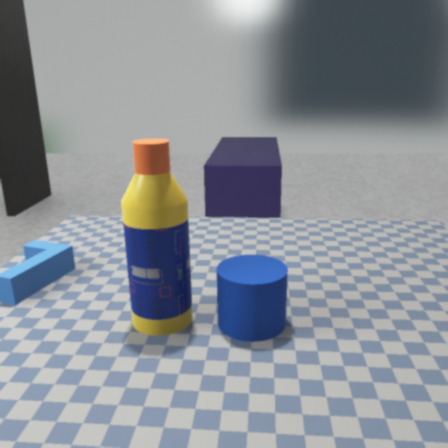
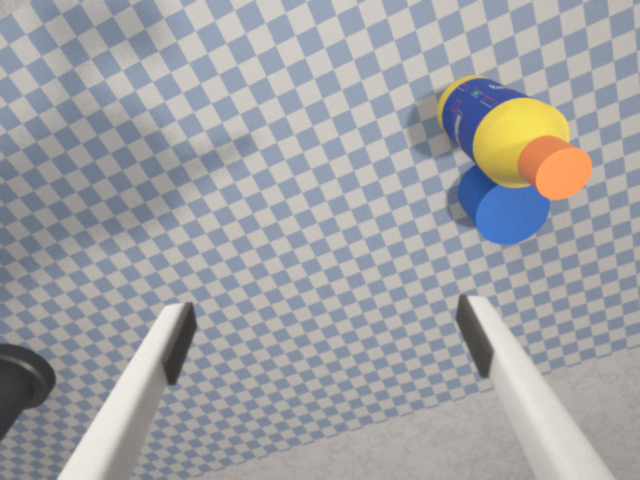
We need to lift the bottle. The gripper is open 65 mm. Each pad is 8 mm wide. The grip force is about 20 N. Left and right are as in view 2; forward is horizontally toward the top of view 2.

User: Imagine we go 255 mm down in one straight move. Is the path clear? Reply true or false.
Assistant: true
